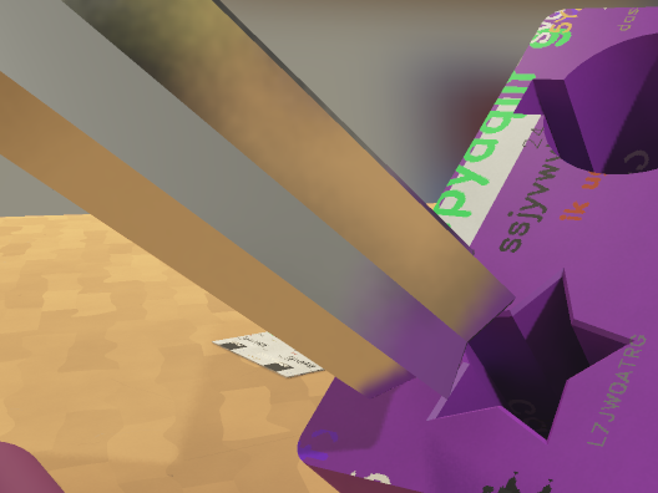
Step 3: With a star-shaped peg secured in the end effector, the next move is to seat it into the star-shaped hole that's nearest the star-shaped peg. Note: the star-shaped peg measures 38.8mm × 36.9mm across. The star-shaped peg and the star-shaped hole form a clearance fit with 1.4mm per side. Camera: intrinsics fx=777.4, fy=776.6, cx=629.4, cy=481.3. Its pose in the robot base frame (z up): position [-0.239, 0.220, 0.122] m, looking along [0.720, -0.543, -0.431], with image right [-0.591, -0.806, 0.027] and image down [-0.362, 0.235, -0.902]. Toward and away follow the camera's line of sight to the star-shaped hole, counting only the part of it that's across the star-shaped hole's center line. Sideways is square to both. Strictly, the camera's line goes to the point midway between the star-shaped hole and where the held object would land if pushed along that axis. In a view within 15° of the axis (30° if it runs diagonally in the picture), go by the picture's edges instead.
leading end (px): (440, 332)
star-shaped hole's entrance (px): (522, 354)
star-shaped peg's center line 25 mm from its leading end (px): (345, 254)
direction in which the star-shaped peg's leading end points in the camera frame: [0.50, 0.42, 0.75]
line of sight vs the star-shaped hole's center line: 43°
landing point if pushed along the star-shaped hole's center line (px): (464, 367)
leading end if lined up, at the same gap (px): (501, 317)
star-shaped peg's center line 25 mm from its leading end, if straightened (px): (379, 244)
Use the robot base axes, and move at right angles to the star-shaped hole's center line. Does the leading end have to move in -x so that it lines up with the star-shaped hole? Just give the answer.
yes
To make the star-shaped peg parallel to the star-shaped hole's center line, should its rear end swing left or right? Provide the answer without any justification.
right
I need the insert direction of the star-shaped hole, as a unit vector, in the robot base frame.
[0.31, -0.54, -0.78]
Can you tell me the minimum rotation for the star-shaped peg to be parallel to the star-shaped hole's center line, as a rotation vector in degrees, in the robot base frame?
[11, -8, 10]
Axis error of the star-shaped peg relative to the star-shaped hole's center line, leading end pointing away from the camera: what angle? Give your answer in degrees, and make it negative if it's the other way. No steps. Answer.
-9
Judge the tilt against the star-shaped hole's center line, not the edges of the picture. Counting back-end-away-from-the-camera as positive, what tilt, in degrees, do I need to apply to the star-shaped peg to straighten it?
-9 degrees
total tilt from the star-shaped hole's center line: 17°
